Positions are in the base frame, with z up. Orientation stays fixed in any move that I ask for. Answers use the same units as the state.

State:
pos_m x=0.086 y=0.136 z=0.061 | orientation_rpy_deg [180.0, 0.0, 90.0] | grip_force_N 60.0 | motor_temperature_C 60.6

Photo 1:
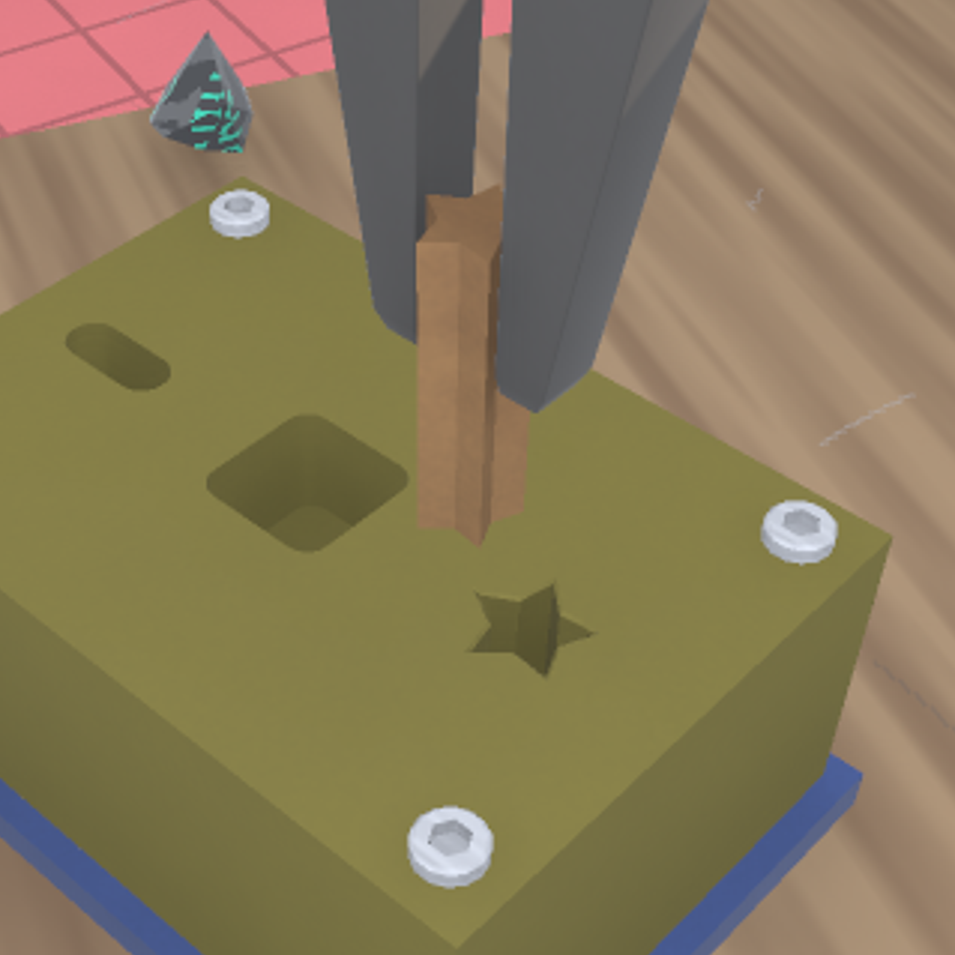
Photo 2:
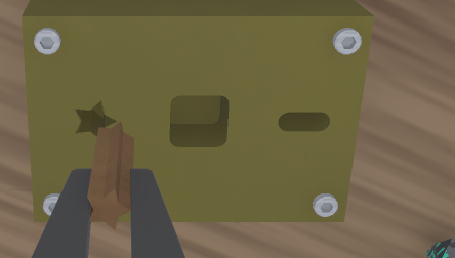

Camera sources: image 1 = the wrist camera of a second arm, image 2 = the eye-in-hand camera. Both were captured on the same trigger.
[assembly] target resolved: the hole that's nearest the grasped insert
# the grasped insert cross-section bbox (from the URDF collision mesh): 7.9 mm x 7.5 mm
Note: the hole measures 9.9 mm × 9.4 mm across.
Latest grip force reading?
60.0 N
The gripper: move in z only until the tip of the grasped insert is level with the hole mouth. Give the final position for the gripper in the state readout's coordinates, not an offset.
x=0.086 y=0.136 z=0.050
